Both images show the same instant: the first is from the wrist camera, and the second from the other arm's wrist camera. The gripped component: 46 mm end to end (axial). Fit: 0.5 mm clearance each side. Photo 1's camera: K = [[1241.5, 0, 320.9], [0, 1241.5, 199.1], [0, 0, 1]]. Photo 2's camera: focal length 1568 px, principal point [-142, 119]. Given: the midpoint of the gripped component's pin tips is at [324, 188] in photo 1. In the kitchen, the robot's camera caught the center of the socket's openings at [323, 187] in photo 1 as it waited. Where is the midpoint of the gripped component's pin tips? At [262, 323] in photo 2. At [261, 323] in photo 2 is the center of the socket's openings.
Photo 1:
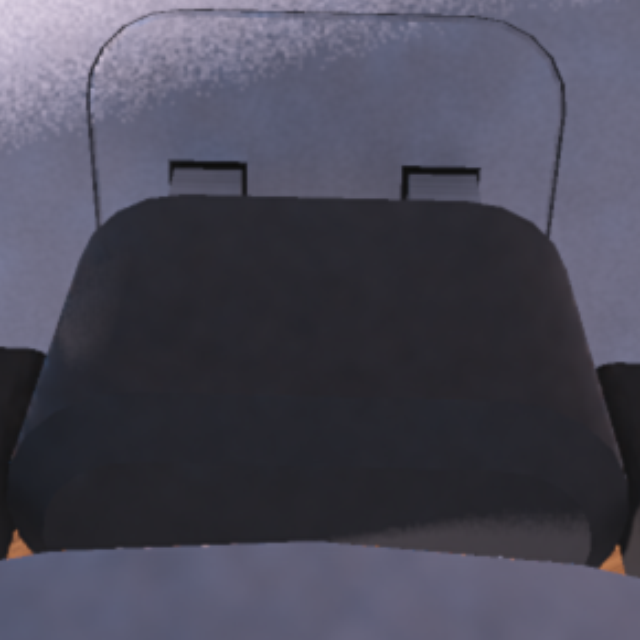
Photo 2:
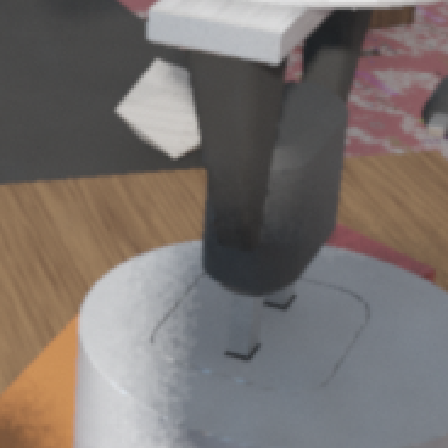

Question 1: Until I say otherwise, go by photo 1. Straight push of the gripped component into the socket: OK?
Yes. It's lined up and straight, so slide it straight in.
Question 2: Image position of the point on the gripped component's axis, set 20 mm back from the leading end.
[322, 309]
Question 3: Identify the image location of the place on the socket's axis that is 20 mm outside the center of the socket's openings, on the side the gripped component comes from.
[320, 308]
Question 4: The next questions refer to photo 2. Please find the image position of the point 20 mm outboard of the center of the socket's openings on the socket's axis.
[270, 235]
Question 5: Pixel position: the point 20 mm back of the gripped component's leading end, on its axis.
[270, 234]
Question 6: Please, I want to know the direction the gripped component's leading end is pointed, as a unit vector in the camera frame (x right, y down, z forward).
[0.02, 0.92, 0.40]
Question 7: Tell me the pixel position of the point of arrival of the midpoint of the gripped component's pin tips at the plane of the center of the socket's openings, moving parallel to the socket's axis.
[262, 323]
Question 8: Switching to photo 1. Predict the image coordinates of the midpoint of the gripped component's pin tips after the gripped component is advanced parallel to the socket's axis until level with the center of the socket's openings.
[324, 187]
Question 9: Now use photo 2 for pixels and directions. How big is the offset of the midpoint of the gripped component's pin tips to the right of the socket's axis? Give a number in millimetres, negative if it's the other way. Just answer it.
0.0
